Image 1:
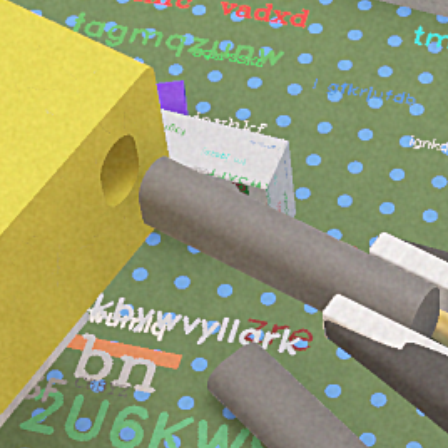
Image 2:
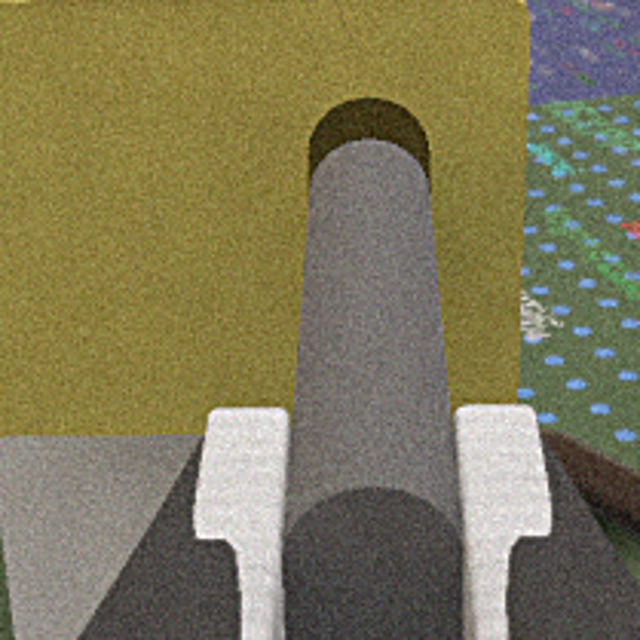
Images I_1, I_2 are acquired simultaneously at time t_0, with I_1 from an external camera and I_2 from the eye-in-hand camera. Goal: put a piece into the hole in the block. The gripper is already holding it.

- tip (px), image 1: [156, 190]
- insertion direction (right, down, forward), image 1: [-0.84, -0.41, 0.36]
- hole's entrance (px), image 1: [120, 171]
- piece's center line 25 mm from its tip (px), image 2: [370, 323]
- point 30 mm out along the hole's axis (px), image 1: [224, 221]
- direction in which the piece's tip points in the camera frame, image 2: [0.01, -0.47, 0.88]

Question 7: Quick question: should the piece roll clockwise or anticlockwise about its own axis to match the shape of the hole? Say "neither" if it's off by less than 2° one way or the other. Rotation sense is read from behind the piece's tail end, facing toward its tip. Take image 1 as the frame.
neither
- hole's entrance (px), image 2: [369, 185]
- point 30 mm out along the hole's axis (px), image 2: [370, 291]

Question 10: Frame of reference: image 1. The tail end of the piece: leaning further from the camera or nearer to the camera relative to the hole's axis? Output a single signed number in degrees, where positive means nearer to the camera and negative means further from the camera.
0
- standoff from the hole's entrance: 11 mm
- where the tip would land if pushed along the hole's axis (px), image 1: [120, 173]

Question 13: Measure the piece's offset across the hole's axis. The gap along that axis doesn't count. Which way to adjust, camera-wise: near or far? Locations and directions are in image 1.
Near.

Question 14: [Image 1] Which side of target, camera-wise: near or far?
Far.
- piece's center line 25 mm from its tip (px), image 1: [244, 233]
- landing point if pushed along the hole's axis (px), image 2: [369, 192]
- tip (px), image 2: [369, 226]

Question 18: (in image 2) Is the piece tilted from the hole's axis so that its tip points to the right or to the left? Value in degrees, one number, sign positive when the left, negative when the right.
0
